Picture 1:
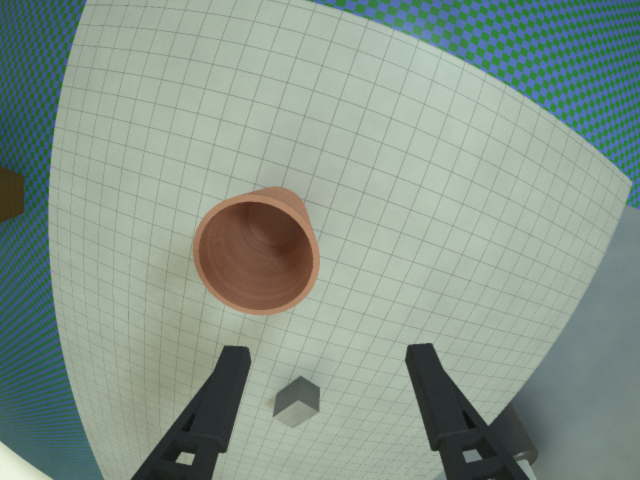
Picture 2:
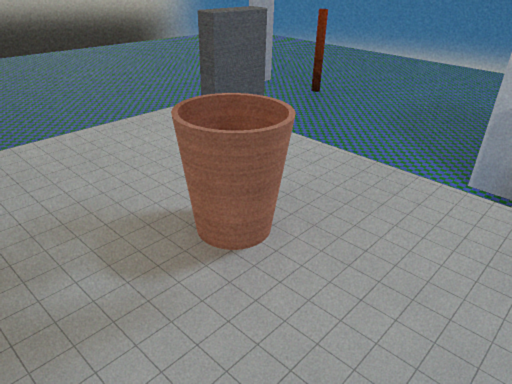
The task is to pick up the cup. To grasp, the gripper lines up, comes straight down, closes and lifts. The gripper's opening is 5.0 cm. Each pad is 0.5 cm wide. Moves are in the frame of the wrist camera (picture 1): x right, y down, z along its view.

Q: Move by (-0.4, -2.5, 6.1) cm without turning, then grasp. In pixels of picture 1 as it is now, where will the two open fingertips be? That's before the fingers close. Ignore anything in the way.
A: (266, 264) and (366, 262)

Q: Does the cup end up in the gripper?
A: No.
